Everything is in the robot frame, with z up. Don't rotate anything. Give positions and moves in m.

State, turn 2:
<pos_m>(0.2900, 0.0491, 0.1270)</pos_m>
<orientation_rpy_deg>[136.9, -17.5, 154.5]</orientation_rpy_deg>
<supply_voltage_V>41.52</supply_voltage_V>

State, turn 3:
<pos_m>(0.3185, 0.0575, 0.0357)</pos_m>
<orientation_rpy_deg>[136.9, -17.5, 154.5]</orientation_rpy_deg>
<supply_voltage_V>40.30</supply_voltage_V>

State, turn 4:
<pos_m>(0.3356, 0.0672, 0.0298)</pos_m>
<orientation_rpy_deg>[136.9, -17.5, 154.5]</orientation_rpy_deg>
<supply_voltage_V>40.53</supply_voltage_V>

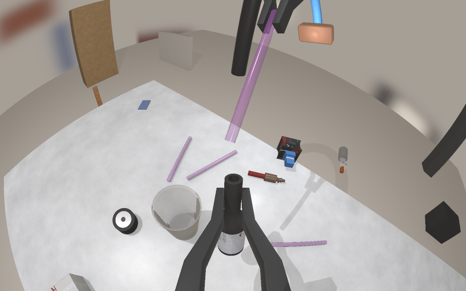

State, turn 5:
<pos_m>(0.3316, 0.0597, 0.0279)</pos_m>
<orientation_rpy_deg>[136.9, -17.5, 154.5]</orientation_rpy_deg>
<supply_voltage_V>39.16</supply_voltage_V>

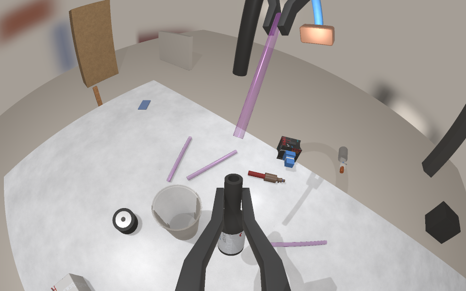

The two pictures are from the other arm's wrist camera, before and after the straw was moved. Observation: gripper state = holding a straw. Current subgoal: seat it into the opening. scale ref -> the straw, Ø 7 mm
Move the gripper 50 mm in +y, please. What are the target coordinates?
(0.3316, 0.1097, 0.0279)

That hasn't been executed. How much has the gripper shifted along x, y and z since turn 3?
(0.0131, 0.0022, -0.0078)
